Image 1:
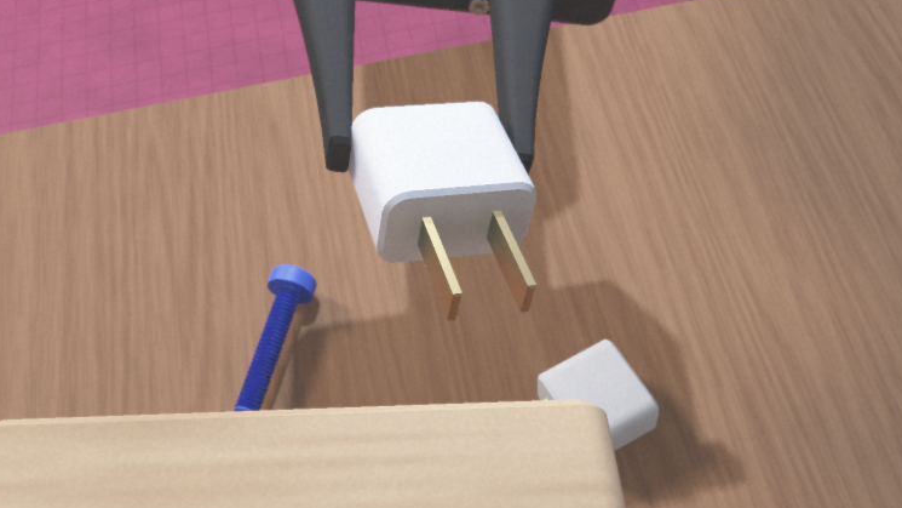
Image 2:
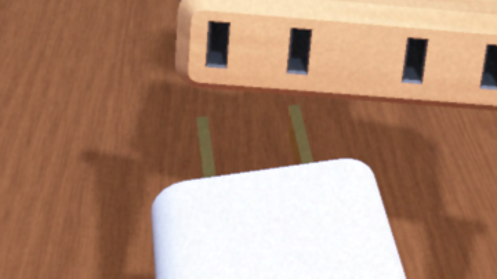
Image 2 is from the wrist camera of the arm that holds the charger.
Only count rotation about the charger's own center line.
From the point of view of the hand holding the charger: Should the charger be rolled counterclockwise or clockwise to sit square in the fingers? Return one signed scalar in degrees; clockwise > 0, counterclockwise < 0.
-1
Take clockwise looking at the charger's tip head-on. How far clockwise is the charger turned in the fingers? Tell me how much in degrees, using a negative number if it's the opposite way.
-1
